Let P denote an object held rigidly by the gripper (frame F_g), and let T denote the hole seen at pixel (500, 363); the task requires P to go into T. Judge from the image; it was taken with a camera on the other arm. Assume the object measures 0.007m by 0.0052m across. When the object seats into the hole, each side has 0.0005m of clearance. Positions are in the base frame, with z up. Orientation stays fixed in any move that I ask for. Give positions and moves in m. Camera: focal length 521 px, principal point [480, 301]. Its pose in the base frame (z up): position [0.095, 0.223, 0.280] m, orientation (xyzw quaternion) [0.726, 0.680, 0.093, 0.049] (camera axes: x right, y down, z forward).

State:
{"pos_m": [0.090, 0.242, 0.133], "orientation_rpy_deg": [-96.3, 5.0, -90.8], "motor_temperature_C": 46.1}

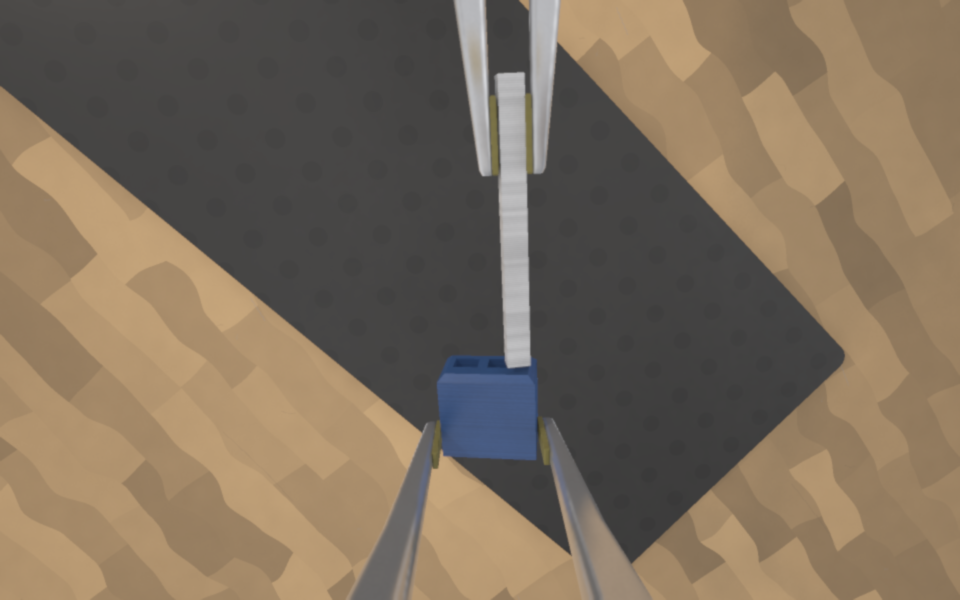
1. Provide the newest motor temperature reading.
46.1 C
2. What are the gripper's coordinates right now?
[0.090, 0.242, 0.133]
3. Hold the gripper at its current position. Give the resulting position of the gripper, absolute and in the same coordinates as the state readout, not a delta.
[0.090, 0.242, 0.133]
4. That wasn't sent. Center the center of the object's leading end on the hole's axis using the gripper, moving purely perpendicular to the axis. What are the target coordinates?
[0.089, 0.237, 0.128]
